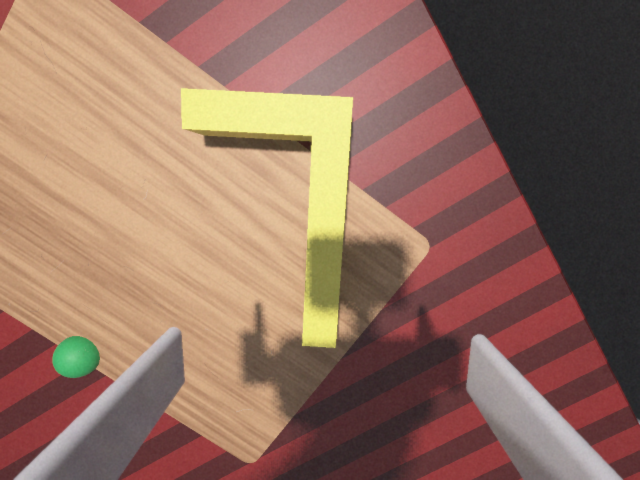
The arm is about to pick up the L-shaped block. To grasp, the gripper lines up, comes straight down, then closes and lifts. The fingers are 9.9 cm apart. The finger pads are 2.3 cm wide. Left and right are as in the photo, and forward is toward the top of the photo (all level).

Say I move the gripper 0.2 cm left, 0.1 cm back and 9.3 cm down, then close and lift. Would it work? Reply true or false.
true

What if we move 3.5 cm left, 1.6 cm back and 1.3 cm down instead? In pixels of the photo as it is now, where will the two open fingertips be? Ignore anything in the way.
(115, 372) and (361, 379)

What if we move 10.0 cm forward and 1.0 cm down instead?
(174, 57) and (480, 59)

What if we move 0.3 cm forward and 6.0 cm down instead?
(232, 289) and (420, 293)

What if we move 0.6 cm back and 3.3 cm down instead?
(216, 329) and (436, 334)

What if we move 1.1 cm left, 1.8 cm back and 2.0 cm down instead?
(182, 368) and (417, 374)

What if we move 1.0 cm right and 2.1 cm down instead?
(230, 329) and (471, 334)

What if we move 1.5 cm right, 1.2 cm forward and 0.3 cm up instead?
(222, 327) and (519, 334)
